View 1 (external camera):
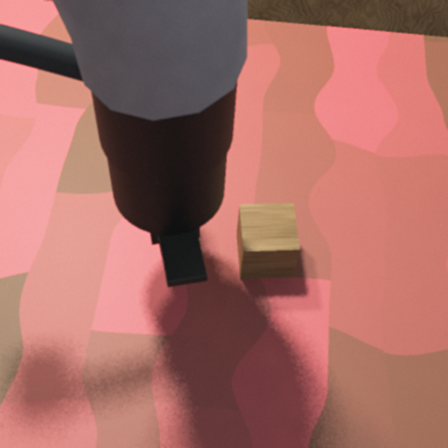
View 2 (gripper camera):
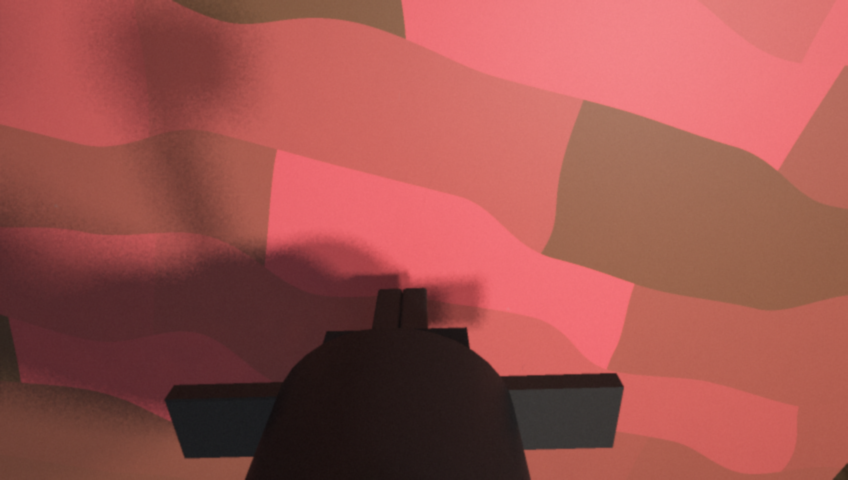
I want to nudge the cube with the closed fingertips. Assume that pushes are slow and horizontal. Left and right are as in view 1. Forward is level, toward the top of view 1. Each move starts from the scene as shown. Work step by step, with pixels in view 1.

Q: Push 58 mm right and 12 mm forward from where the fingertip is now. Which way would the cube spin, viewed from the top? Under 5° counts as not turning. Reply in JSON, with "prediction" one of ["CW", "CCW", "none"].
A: Center of mass: (266, 241)
Path: (171, 243) to (268, 228)
Looking along the push, its line passes 10 mm left of the center of mass.
Pushing on the left turns it clockwise.
Answer: {"prediction": "CW"}

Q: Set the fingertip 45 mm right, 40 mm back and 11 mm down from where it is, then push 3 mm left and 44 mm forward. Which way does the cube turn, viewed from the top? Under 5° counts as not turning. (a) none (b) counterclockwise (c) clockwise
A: Center of mass: (266, 241)
Path: (247, 313) to (241, 247)
Looking along the push, its line passes 14 mm left of the center of mass.
Pushing on the left turns it clockwise.
Answer: c

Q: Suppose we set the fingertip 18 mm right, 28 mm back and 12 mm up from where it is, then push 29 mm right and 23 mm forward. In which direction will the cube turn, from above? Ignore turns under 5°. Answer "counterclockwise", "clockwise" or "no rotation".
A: Center of mass: (266, 241)
Path: (201, 274) to (253, 240)
The line of the push goes through the center of mass.
The fingertip meets that side 35° from head-on, so it slides along it, and the force ends up right of the center of mass.
That turns it counterclockwise.
Answer: counterclockwise

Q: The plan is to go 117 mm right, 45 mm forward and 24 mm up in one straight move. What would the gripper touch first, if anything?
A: Path of the gripper's tip: (171, 243) to (368, 162)
Height above the table: 15 mm to 39 mm
After 34 mm, a finger hits the cube at (240, 219).
Answer: The cube
